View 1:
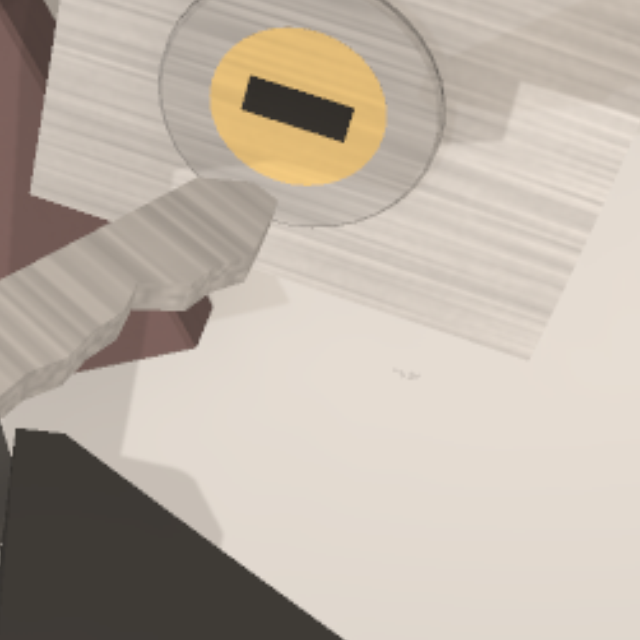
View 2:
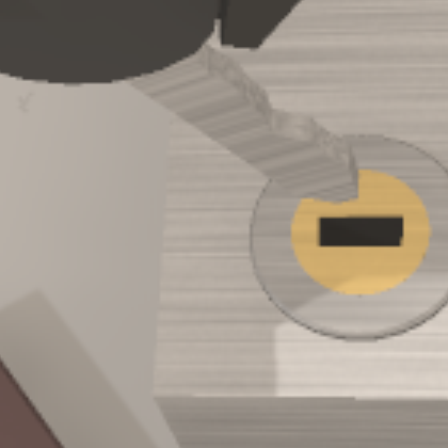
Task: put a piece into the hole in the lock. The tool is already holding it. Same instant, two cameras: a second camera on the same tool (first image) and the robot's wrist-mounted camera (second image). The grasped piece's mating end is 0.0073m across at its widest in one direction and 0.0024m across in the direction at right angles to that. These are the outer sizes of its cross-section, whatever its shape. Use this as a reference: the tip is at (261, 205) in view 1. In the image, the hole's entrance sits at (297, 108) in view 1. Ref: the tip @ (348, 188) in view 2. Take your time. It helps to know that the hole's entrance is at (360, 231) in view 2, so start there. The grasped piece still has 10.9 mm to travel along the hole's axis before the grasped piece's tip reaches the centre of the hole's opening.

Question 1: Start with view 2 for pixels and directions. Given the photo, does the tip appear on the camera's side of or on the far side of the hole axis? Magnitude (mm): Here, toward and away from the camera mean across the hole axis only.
Camera's side, 1.3 mm

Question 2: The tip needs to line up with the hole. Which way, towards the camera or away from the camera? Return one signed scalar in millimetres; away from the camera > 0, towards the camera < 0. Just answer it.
1.3

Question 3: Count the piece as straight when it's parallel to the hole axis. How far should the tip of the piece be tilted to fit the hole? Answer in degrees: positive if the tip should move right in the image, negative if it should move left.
-27°

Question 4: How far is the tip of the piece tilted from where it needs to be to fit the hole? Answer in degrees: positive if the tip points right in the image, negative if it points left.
+27°

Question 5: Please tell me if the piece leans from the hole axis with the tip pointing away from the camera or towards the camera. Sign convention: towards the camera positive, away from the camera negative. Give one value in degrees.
5

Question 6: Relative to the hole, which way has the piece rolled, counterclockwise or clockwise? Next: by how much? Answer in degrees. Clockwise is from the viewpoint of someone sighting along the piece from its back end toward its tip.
Clockwise, 1°

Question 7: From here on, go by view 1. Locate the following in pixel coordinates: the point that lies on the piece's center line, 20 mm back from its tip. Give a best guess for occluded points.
(43, 328)

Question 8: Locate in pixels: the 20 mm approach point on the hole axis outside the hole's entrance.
(234, 269)

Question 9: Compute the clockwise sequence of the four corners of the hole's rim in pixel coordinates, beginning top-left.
(250, 74), (354, 107), (344, 142), (241, 109)

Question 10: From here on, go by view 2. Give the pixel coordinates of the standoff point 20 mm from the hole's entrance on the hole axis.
(337, 124)

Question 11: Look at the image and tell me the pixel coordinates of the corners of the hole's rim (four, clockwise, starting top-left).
(318, 217), (402, 216), (402, 246), (318, 246)

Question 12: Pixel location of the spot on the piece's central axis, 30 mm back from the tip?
(132, 35)

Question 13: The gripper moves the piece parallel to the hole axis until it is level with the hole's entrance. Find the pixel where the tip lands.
(360, 243)

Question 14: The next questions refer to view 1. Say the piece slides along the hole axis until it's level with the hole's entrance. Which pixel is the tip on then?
(293, 123)
